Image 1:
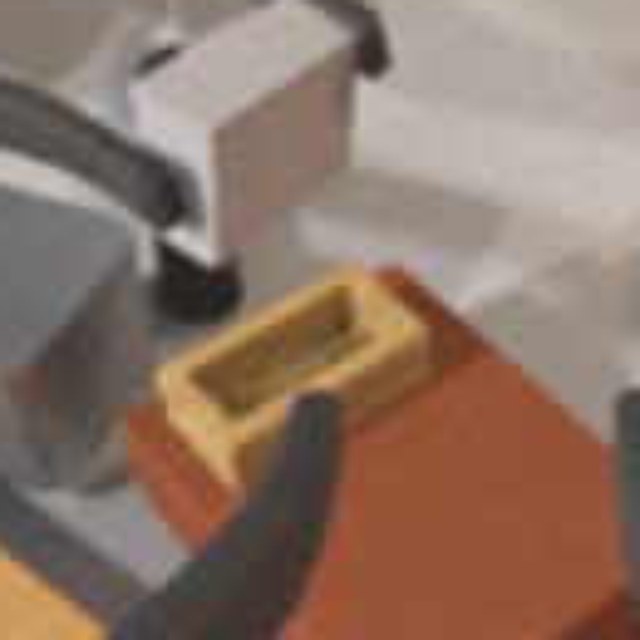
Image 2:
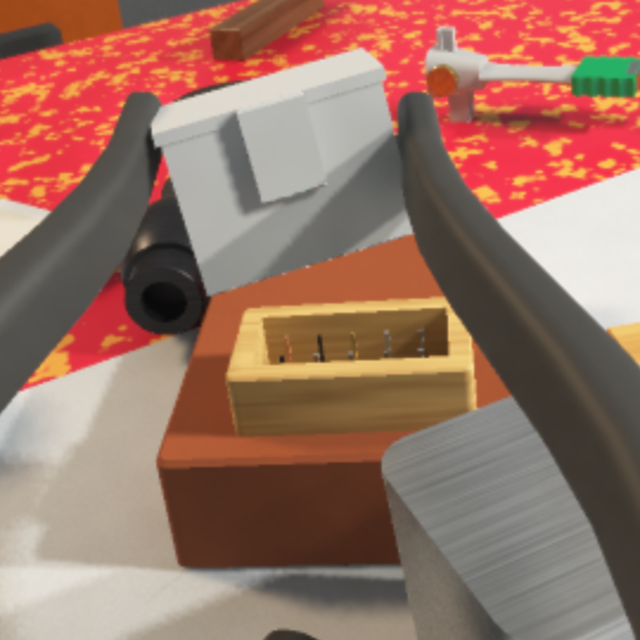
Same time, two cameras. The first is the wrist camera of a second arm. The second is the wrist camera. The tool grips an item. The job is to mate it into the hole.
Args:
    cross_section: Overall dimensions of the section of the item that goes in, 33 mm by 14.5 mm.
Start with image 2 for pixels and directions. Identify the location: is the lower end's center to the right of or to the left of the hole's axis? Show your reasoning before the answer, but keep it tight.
Lower end at [307, 247], hole at [350, 335]
Gap along the axis ≈ 24.0 mm
Pushed straight in, it lands at [325, 376]
Its miss has a component of 30.7 px left
Scale that way ≈ 5.92 px/mm
Offset = 30.7 / 5.92 = 5.2 mm
Answer: left
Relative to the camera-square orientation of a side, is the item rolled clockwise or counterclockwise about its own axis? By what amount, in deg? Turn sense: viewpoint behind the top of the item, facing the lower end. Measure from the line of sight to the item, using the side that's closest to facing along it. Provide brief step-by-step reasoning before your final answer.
Across its lower end, its midline runs from [205, 278] to [407, 216]
Square to the camera, that would run from [204, 276] to [408, 218]
So it's rolled about 3° counterclockwise
Answer: 3° counterclockwise
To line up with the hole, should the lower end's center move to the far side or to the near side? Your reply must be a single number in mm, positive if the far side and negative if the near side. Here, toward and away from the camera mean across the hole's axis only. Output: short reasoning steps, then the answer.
Image 2: lower end at [307, 247], hole at [350, 335]
Image 1: lower end at [251, 197], hole at [292, 350]
Let g be the gap along the axis, d the offset away from image 2's camera, and s the offset to the right in image 2
s ≈ -5.2 mm
In image 2 it looks 14.2 mm out along the axis: 0.84 g + 0.54 d + 0.01 s = 14.2
In image 1 it looks 25.2 mm out along the axis: 0.69 g - 0.59 d - 0.41 s = 25.2
Solving: g = 24.0 mm, d = -11.0 mm
Answer: +11.0
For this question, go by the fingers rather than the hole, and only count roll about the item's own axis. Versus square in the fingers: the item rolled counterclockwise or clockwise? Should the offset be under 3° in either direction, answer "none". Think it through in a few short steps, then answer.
Across its lower end, its midline runs from [205, 278] to [407, 216]
Square in the fingers, that would run from [205, 271] to [410, 223]
So it's rolled about 10° counterclockwise
Answer: counterclockwise
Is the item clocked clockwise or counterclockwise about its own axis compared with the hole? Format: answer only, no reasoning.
counterclockwise
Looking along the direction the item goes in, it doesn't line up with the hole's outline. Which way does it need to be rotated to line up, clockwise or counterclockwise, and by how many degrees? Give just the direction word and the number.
clockwise 16
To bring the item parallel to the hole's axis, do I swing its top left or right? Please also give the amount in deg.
7° right
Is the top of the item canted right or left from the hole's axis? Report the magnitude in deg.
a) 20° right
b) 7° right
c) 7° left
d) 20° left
c
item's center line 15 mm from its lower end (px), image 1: [250, 121]
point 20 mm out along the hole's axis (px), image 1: [276, 263]
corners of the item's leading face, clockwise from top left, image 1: [144, 227], [283, 133], [350, 170], [215, 269]
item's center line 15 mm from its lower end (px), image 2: [282, 159]
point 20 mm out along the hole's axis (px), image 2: [337, 233]
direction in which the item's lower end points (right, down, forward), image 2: [0.25, 0.93, 0.27]
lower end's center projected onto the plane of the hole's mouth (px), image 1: [272, 303]
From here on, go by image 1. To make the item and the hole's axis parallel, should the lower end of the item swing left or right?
right
